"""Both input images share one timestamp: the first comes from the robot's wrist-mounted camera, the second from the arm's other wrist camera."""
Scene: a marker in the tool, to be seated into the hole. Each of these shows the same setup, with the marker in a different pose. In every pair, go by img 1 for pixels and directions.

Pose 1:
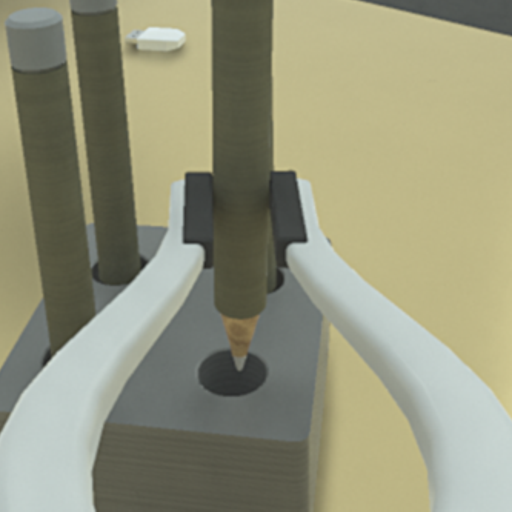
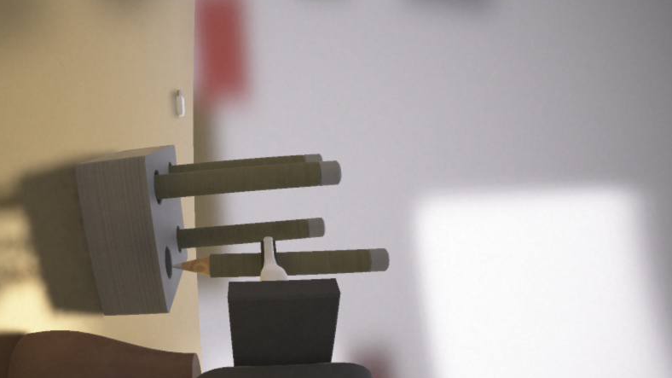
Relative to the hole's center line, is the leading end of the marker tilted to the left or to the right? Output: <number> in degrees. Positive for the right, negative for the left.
-2
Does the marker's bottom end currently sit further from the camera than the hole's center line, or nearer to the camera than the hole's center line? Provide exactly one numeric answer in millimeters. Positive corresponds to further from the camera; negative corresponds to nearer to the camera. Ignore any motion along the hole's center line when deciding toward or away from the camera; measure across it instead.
-1.3
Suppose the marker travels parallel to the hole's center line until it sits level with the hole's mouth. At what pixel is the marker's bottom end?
[239, 374]

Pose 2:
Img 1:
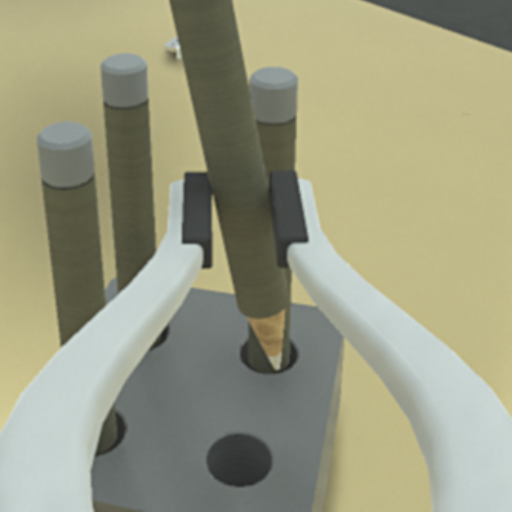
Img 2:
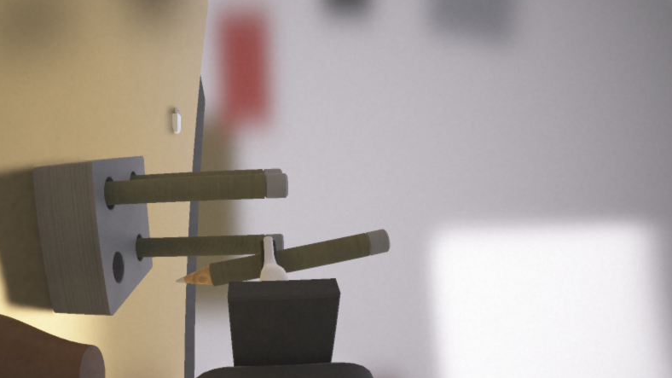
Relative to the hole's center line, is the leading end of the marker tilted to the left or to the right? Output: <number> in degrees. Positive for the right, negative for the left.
10
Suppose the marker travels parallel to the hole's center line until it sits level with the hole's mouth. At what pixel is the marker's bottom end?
[274, 459]

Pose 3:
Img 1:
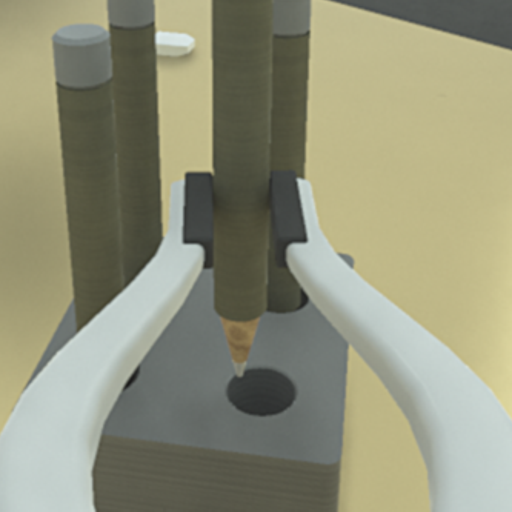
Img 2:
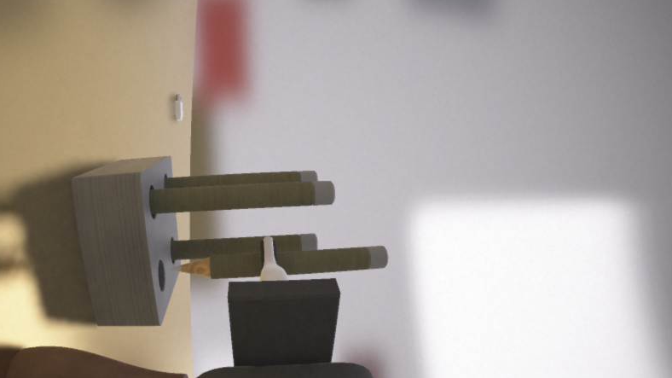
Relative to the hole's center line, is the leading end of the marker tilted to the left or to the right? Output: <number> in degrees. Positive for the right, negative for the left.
0
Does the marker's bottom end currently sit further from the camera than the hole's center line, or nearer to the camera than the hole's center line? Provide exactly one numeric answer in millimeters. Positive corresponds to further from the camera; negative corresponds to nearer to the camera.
-2.5
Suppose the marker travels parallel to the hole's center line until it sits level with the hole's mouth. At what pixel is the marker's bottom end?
[239, 396]
